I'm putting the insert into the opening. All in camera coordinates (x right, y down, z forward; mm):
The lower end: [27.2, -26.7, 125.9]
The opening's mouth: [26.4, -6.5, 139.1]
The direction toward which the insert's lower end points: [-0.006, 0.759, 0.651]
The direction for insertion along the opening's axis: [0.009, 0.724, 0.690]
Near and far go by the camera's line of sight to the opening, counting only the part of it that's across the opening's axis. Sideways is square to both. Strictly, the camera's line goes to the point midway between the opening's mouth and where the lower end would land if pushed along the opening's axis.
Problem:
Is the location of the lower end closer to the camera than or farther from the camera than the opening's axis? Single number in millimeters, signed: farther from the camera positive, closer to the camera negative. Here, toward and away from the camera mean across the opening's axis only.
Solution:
4.5

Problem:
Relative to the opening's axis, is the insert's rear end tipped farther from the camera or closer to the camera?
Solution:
Farther

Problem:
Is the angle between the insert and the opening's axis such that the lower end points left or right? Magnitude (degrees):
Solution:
0.1 degrees left
